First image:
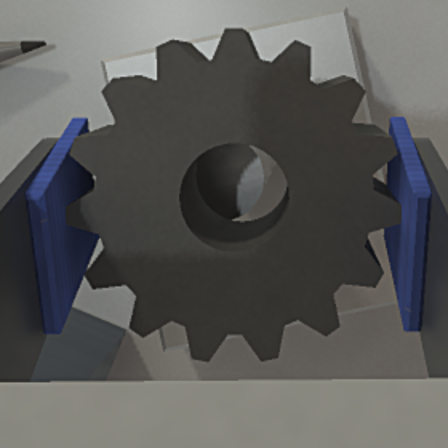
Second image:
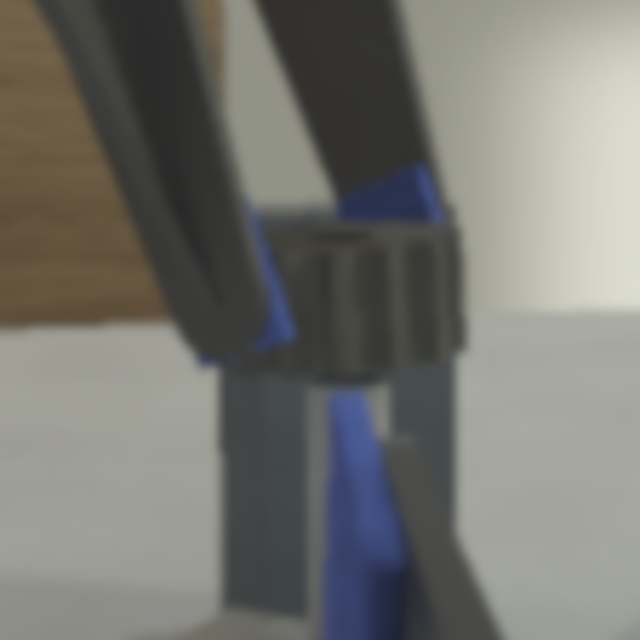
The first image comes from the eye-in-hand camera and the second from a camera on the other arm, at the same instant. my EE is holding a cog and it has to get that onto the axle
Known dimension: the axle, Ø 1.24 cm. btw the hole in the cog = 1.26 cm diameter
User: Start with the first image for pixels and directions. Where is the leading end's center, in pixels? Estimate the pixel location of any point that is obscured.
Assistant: (242, 175)
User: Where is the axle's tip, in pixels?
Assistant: (220, 178)
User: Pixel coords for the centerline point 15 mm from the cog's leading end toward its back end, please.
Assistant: (235, 194)
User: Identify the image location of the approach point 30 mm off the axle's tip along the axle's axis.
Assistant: (187, 210)
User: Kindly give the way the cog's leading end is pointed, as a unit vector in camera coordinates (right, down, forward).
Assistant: [-0.02, -0.05, 1.00]
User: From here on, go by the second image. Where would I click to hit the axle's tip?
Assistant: (347, 381)
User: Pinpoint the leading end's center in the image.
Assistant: (337, 352)
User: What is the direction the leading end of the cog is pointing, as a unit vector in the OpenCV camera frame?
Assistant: [0.07, 0.98, 0.17]
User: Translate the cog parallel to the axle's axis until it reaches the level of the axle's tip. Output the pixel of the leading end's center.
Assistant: (337, 385)
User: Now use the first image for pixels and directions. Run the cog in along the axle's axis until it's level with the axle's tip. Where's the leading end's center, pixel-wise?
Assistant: (245, 171)
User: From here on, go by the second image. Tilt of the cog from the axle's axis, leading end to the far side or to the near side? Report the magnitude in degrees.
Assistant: Far side, 0.3°
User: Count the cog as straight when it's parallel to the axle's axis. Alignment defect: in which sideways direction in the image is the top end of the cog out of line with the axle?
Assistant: Left
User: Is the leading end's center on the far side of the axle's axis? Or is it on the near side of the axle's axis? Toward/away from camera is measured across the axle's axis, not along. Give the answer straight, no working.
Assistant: Near side
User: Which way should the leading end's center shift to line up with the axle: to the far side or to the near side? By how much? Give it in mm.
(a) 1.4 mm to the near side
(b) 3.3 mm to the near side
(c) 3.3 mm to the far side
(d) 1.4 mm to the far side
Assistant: c
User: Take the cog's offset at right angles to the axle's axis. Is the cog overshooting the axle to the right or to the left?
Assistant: left
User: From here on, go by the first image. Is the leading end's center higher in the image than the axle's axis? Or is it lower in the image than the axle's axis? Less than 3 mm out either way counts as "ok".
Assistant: ok
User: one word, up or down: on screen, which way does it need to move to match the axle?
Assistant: down
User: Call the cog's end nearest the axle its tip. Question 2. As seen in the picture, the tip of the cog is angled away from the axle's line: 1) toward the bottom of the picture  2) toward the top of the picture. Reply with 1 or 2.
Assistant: 2
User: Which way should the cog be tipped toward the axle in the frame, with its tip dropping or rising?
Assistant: dropping
